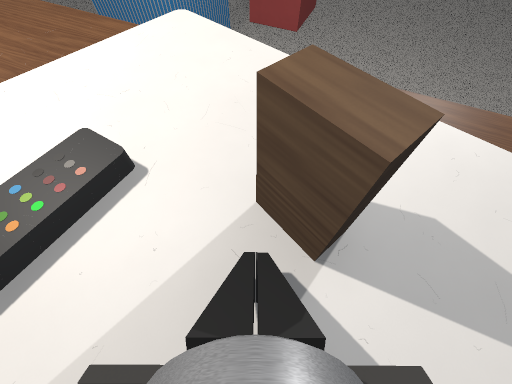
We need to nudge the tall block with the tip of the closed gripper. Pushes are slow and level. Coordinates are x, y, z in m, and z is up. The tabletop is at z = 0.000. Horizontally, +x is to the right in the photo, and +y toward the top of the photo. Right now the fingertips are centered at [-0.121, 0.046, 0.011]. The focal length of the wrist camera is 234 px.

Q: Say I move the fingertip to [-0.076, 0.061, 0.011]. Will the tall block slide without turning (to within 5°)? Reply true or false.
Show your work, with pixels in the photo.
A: The push goes from [255, 263] to [329, 239].
In the photo, it goes mostly right.
The center of mass is at [313, 175]. Projected to the push's height, it's at [301, 209].
The push's line passes below the center of mass.
Pushing right, below the center of mass, turns it counterclockwise.
Answer: false

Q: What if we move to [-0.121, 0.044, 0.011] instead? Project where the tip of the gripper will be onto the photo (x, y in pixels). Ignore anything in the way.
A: [255, 267]

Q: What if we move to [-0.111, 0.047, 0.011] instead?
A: [272, 261]
